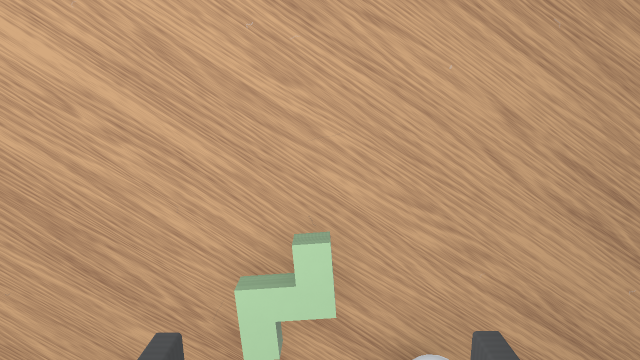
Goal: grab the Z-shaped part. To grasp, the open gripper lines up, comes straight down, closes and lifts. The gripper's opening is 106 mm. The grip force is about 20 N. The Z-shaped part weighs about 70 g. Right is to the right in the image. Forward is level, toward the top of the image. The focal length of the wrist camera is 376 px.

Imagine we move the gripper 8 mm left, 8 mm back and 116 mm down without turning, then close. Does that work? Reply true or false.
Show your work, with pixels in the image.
Open fingertips: (236, 250) and (392, 249)
Their height above the table: 27 mm
Way in: clear.
Between the pads: nothing. They close 5 mm short of it.
Answer: false

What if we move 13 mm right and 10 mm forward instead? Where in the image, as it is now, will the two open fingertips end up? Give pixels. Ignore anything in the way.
(217, 331) and (508, 329)
